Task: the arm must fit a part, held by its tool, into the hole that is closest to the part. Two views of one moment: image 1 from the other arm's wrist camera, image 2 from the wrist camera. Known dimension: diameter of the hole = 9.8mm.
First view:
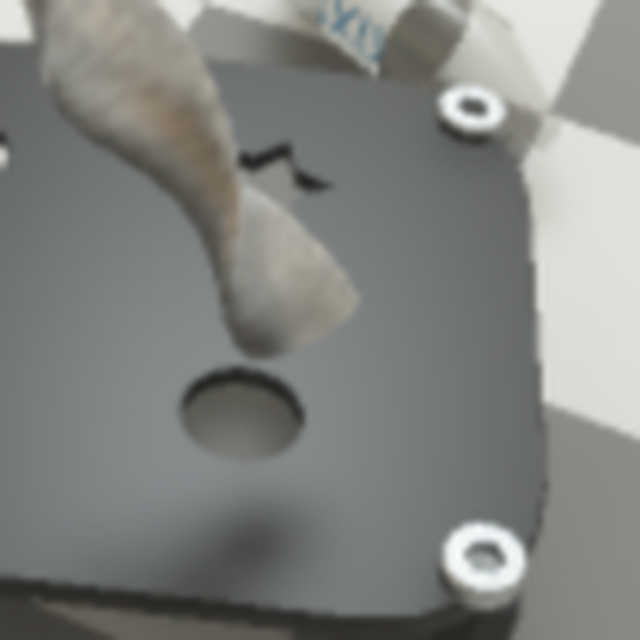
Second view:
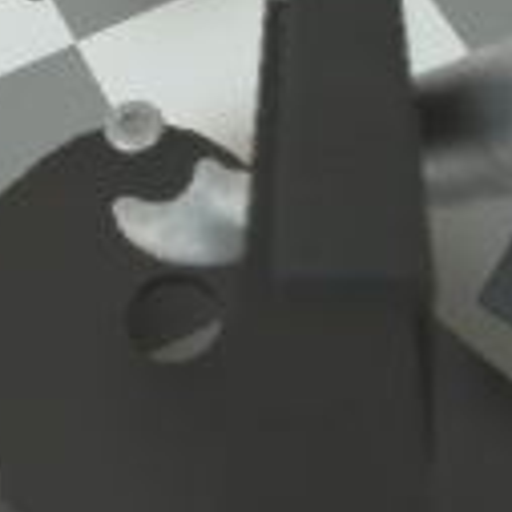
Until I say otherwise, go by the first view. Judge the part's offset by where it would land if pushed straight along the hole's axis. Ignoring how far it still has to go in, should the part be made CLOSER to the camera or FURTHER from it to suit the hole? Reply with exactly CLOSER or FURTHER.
FURTHER

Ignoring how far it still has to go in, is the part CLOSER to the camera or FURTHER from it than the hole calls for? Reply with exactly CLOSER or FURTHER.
CLOSER

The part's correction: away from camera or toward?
Away from the camera.

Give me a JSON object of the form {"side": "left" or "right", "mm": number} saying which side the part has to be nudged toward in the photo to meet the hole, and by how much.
{"side": "left", "mm": 3.4}

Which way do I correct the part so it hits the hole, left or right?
left

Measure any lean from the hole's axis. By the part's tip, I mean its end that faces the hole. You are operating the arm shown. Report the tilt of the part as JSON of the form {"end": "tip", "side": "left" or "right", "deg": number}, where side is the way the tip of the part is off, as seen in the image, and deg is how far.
{"end": "tip", "side": "right", "deg": 32}

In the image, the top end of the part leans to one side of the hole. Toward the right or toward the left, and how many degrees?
Toward the left, 32°
